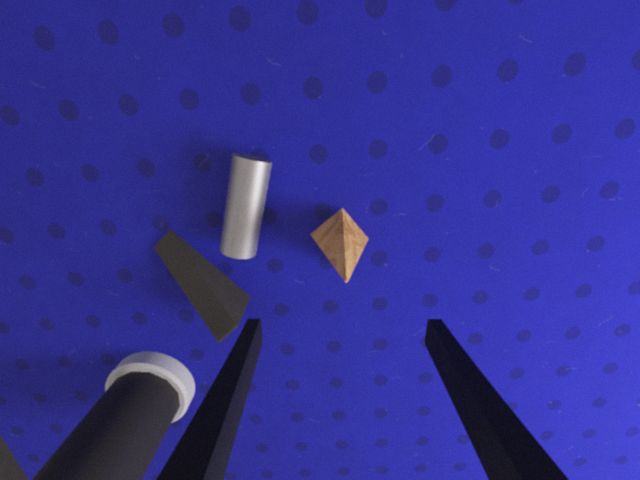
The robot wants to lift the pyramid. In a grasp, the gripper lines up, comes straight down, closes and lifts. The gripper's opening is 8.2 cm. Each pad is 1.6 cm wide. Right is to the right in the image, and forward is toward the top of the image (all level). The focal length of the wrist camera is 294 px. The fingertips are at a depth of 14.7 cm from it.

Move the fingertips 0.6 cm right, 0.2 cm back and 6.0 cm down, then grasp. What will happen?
It's held firmly, and lifts cleanly.

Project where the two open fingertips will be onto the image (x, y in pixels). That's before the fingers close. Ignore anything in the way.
(288, 278) and (406, 278)
